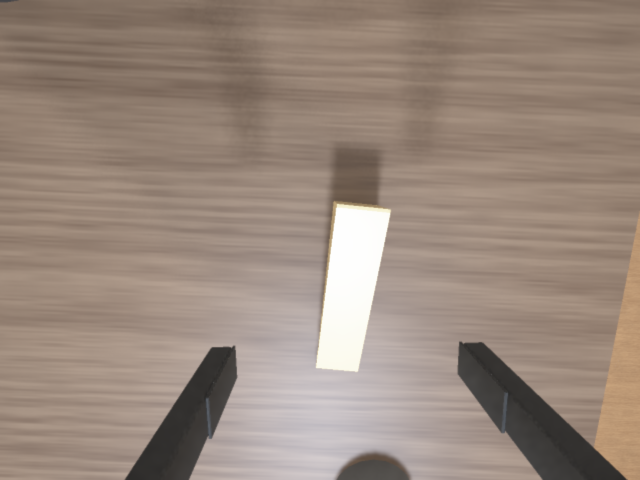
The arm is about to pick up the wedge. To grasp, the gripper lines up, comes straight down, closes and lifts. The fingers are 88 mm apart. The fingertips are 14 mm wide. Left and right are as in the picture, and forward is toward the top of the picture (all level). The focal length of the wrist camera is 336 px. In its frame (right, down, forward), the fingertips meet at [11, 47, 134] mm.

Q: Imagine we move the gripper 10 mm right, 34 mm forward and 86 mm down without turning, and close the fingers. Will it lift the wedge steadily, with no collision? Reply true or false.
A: true
